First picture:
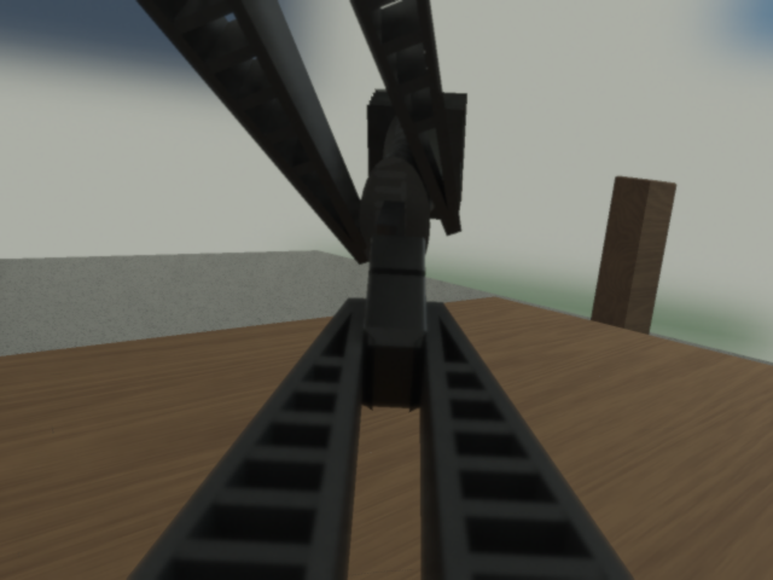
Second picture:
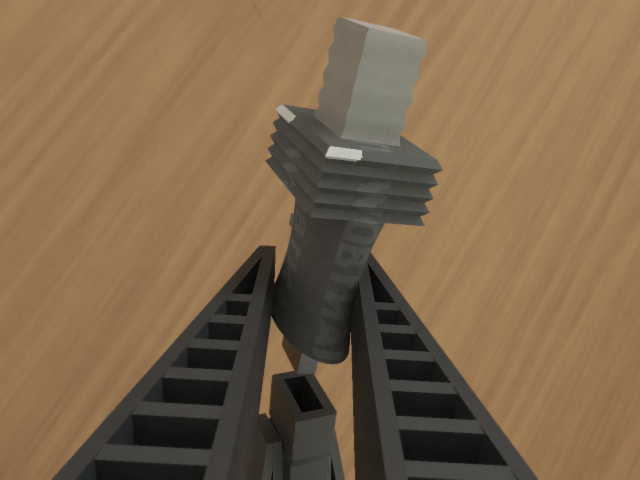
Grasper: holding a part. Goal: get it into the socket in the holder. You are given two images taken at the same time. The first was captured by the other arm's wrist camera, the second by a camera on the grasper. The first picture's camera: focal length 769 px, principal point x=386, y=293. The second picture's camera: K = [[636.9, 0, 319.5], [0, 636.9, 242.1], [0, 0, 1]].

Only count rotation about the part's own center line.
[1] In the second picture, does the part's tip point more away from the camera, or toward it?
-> away

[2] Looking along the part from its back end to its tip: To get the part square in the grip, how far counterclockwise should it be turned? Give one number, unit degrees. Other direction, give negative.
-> -21

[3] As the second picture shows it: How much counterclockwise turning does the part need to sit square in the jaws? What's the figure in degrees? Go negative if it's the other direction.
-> -21
